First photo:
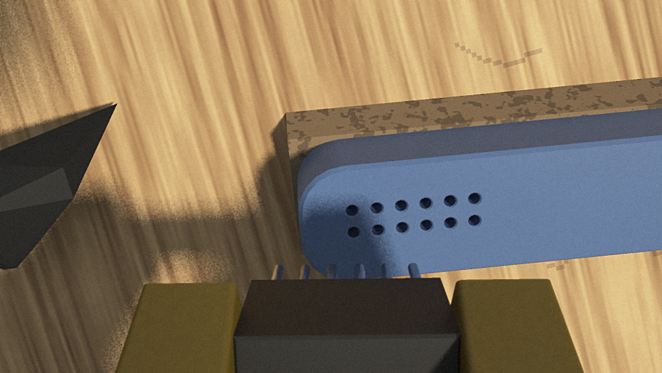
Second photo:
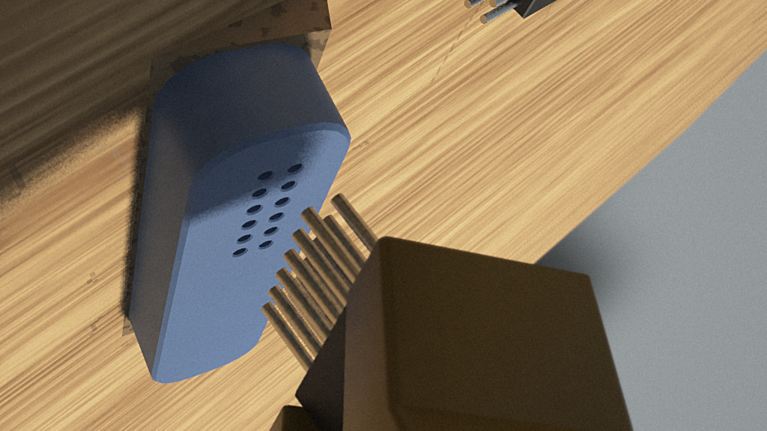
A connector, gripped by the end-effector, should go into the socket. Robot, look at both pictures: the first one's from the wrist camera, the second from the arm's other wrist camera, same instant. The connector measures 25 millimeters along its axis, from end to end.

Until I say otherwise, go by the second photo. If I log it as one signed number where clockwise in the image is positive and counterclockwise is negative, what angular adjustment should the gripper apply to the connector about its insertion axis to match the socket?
-4°
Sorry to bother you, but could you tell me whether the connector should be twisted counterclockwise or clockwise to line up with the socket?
Counterclockwise
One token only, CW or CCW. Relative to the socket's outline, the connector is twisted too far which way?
CW
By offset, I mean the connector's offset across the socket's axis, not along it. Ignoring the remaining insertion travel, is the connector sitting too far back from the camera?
No.
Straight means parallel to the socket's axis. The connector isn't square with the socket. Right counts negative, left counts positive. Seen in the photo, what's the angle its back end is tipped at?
-11°
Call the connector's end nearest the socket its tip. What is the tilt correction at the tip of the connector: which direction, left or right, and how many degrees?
Right, 11°
